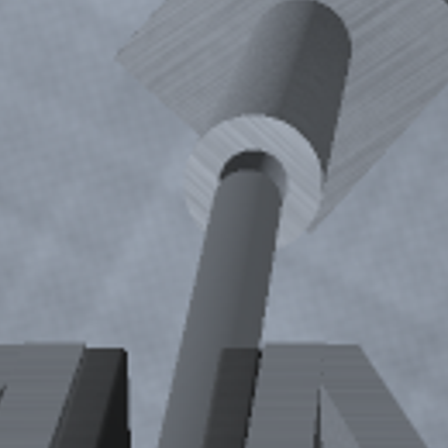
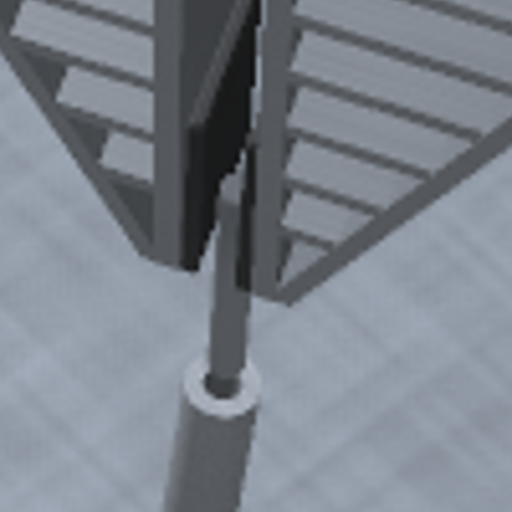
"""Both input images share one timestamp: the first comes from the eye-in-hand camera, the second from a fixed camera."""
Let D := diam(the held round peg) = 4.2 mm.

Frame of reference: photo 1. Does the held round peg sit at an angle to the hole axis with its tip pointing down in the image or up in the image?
Up
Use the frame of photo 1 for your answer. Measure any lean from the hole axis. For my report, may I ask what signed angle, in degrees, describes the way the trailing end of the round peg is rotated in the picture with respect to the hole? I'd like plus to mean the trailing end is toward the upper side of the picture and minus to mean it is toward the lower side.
-11.5°
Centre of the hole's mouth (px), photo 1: [253, 184]
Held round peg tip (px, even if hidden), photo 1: [248, 199]
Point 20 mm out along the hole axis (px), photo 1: [225, 264]
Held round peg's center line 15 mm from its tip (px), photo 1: [226, 312]
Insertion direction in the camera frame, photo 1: [0.00, -0.03, 1.00]
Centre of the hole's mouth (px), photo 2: [222, 383]
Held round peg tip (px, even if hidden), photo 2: [226, 363]
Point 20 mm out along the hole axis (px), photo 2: [240, 284]
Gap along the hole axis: 4.2 mm
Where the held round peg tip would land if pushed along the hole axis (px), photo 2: [222, 383]
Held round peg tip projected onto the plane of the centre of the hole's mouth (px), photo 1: [253, 184]
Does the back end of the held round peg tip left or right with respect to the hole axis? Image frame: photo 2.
Left
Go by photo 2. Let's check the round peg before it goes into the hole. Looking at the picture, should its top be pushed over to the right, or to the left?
Right
